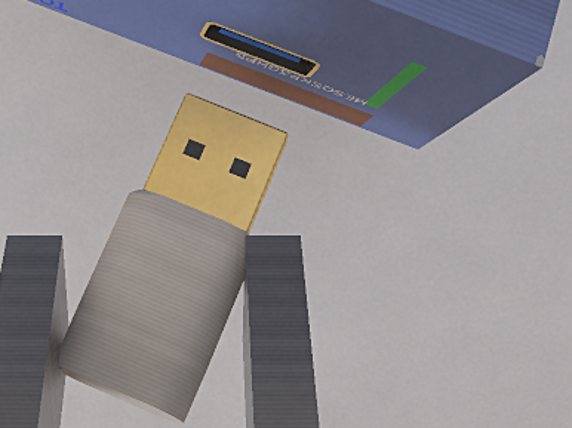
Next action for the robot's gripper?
Swing the held USB connector's back end 4° to the right, pivoting on its leading end. Turn it 10° clockwise, as seen from its back end. Then guide it straight in.
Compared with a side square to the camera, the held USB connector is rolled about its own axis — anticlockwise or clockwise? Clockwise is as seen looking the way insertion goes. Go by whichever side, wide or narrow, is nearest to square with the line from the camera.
Anticlockwise
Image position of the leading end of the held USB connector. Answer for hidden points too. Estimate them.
(236, 118)
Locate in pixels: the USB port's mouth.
(259, 49)
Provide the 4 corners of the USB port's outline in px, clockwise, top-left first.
(211, 22), (317, 63), (305, 75), (202, 36)
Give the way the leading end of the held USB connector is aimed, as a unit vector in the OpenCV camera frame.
[0.39, -0.87, 0.31]
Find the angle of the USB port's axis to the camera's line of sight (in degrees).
70°
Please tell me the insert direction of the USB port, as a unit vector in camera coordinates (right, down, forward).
[0.32, -0.89, 0.32]
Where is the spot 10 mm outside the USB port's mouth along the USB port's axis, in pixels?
(231, 131)
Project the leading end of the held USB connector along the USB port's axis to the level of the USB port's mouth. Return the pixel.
(260, 49)
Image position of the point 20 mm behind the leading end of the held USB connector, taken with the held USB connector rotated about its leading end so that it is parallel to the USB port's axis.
(177, 291)
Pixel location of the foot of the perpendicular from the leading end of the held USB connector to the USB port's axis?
(236, 118)
